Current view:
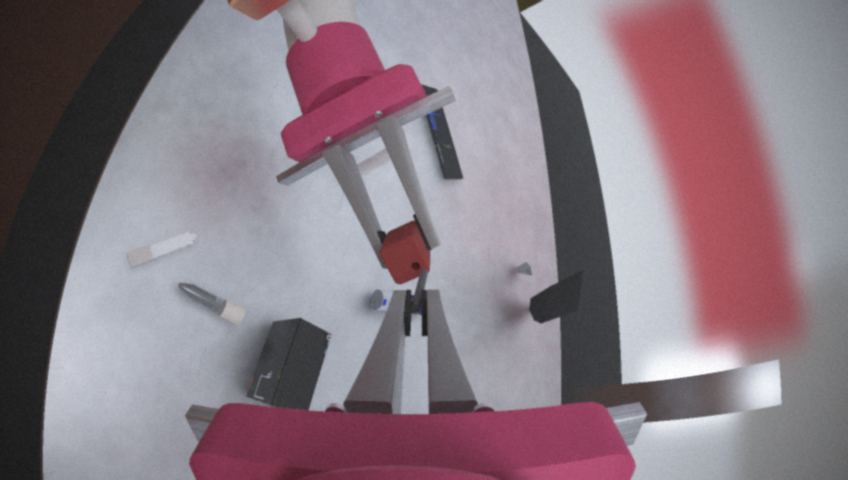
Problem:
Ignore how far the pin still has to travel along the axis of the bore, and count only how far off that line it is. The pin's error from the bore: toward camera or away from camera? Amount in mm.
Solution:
Away from camera, 2.0 mm.
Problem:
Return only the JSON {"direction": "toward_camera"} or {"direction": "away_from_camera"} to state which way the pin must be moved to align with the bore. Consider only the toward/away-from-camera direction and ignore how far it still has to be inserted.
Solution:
{"direction": "toward_camera"}
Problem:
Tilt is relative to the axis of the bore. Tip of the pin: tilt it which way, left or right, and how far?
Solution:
4° to the left
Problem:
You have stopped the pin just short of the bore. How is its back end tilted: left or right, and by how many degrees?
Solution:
Left, 4°
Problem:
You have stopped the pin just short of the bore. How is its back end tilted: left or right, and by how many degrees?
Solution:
Left, 4°
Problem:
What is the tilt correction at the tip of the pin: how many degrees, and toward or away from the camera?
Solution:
2° toward the camera
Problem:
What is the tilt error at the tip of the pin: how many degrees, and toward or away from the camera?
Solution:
2° away from the camera
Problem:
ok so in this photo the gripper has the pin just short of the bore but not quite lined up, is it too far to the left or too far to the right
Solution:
too far to the right
